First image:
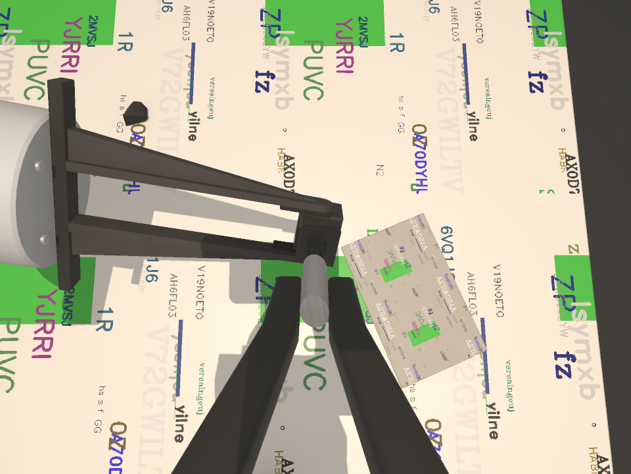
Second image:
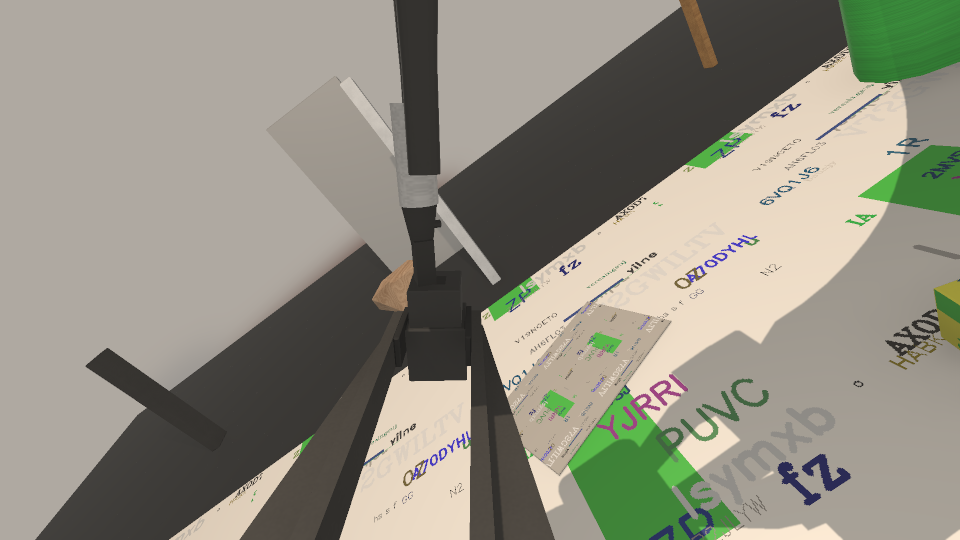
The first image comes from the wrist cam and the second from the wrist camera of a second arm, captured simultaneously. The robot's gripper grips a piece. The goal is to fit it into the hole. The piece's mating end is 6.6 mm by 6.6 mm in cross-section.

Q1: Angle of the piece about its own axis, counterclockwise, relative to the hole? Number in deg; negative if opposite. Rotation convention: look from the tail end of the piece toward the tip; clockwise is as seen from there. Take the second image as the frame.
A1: 19
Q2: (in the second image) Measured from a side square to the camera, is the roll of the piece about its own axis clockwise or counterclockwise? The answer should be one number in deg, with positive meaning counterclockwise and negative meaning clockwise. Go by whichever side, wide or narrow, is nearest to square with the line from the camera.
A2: 12
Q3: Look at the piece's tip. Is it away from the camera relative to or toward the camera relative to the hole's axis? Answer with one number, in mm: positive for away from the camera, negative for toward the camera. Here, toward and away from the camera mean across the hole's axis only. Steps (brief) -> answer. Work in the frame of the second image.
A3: The second image: tip at [425, 282], hole at [435, 280]
The first image: tip at [315, 240], hole at [317, 247]
Let g be the gap along the axis, d the offset away from the second image's camera, and s the offset to the right in the second image
s ≈ -3.6 mm
In the second image it looks -0.4 mm out along the axis: 0.92 g + 0.4 d + 0.01 s = -0.4
In the first image it looks -1.2 mm across the axis (right is positive): 1.0 d - 0.07 s = -1.2
Solving: g = 0.2 mm, d = -1.5 mm
Answer: -1.5
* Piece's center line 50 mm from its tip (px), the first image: [314, 297]
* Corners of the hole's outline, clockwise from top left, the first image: [311, 238], [327, 241], [324, 255], [308, 252]
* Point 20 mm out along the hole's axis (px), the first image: [317, 267]
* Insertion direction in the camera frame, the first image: [0.00, -0.41, 0.91]
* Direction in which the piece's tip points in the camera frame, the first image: [0.00, -0.40, 0.92]
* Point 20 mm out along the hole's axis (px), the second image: [432, 226]
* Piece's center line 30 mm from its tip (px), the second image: [418, 198]
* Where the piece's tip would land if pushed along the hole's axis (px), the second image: [425, 282]
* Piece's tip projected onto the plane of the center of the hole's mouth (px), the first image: [315, 240]
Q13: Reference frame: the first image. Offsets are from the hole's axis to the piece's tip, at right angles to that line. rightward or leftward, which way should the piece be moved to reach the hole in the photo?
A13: rightward
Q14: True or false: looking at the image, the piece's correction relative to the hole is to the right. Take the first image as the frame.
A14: True
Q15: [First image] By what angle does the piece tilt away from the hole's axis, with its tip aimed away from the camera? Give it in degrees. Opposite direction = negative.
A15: 1
